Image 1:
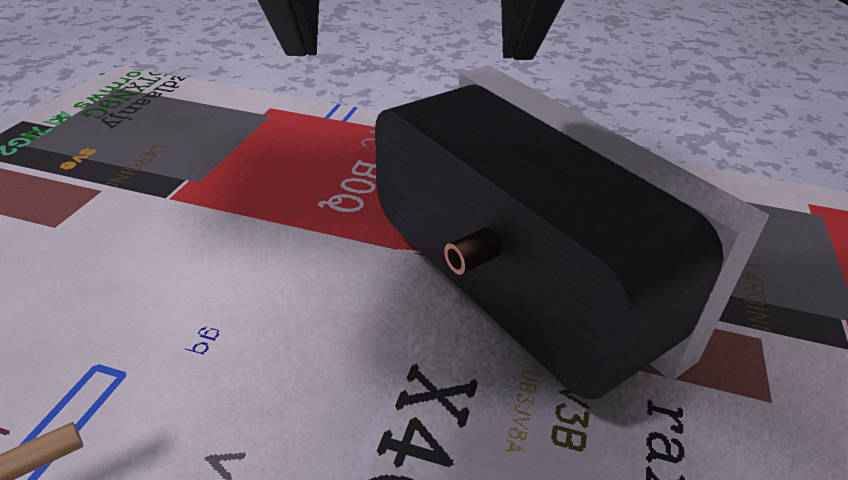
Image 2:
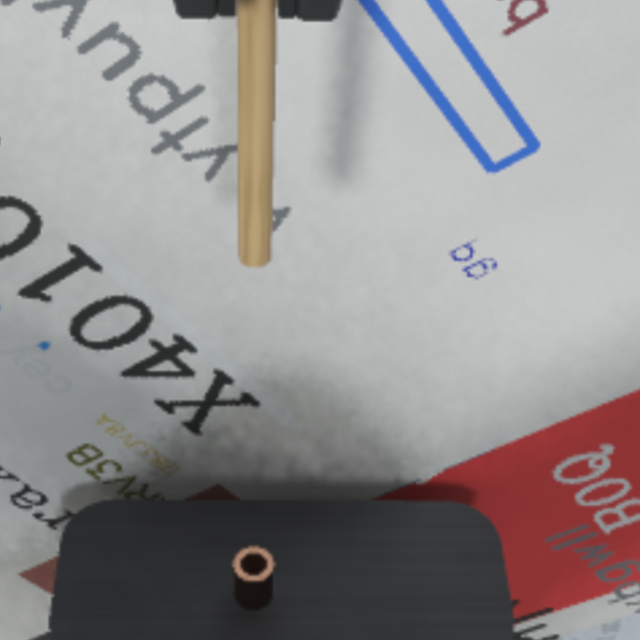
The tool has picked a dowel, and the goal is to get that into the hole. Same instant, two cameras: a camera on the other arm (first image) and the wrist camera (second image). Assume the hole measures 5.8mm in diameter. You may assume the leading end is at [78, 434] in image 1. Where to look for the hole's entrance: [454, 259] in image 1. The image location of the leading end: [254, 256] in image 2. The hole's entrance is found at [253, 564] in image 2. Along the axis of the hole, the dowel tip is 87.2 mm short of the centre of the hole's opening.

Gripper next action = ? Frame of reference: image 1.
It's lined up and straight, so push it straight in.
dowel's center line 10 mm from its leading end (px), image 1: [16, 462]
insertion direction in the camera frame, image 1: [0.81, -0.35, 0.47]
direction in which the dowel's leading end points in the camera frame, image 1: [0.81, -0.35, 0.47]
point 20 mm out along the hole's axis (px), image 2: [254, 509]
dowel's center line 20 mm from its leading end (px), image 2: [255, 150]
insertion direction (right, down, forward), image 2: [-0.02, 0.67, 0.74]
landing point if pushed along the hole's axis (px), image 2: [252, 564]
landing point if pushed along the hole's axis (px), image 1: [455, 259]
